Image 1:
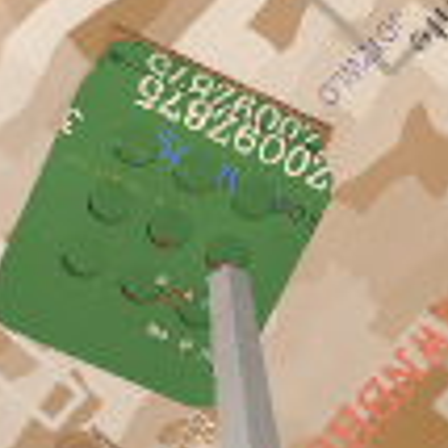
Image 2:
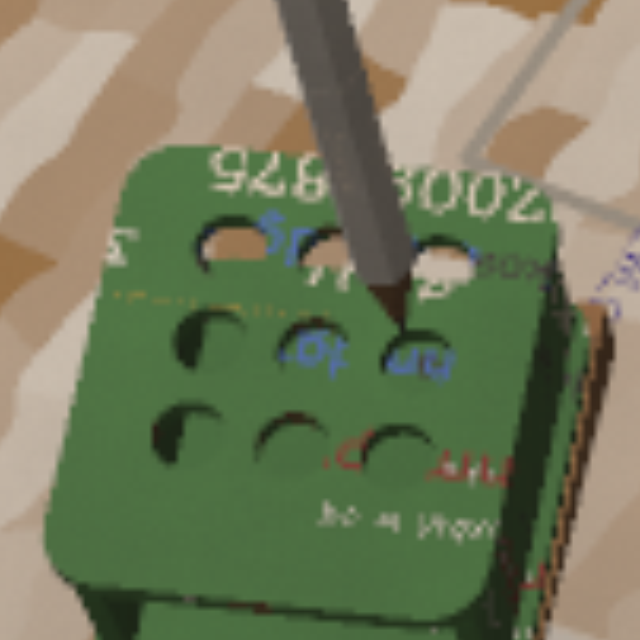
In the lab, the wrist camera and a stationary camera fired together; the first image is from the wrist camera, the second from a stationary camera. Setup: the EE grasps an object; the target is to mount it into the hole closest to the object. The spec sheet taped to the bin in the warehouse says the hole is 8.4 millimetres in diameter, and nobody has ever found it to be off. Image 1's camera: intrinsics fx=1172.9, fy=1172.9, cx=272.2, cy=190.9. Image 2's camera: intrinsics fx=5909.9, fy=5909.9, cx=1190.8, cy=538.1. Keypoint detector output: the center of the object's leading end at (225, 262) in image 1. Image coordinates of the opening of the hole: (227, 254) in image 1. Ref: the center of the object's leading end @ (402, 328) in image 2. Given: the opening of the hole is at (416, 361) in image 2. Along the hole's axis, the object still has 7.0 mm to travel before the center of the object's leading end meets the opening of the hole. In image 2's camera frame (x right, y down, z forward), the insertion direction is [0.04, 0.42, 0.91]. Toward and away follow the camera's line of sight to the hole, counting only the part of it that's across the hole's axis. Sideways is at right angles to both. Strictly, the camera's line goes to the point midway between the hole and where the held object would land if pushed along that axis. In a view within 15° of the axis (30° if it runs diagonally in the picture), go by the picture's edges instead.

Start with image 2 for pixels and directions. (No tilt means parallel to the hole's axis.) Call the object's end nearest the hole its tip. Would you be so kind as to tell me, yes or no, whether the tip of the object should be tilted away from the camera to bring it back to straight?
Yes
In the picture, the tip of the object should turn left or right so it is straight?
right
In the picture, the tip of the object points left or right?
left
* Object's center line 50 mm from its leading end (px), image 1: (237, 356)
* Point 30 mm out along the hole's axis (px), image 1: (227, 312)
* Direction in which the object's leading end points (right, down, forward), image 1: [-0.07, -0.20, 0.98]
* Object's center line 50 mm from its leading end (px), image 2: (333, 83)
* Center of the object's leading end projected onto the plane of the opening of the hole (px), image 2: (412, 356)
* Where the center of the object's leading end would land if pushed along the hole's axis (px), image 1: (225, 250)
